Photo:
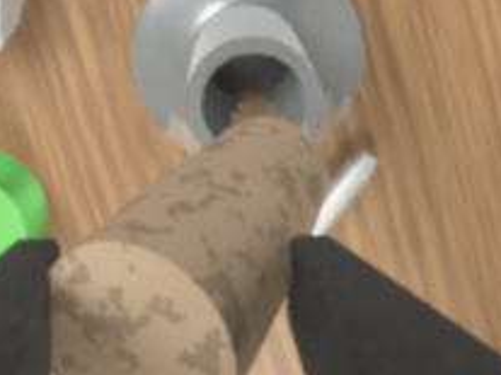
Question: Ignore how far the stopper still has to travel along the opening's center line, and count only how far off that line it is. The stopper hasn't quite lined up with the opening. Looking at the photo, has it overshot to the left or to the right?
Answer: It has overshot to the right.
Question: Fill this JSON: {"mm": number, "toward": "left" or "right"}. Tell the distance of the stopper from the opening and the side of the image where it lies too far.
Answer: {"mm": 1.1, "toward": "right"}
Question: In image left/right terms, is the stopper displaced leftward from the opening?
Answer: No
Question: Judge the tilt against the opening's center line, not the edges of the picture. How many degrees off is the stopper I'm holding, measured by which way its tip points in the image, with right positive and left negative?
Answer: 21.8°
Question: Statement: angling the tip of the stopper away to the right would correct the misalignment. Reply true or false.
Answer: false
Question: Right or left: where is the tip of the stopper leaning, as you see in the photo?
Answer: right
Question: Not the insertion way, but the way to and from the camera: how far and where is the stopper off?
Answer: 0.9 mm too close to the camera
